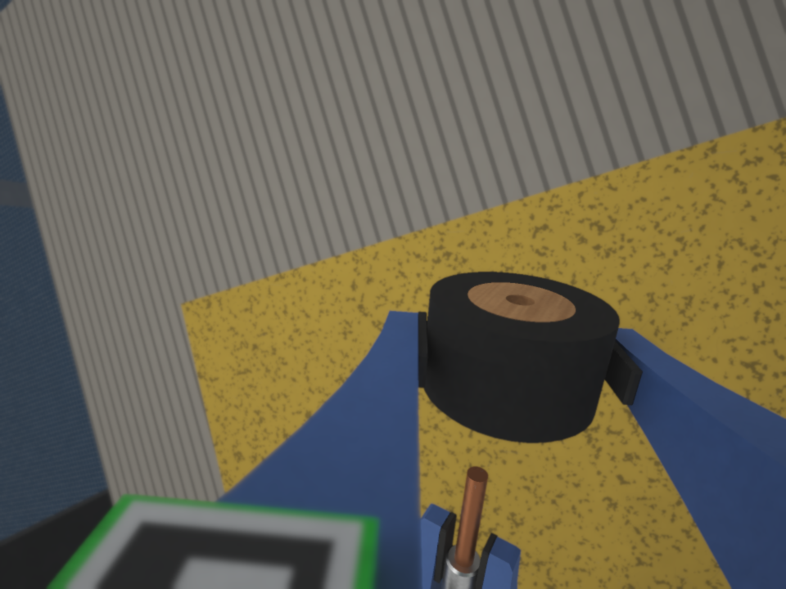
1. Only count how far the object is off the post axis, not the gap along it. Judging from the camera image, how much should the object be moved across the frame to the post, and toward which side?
3 mm toward the left
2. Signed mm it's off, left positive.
-3 mm
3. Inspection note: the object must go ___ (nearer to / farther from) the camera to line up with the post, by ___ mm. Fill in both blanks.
Farther from, 3 mm
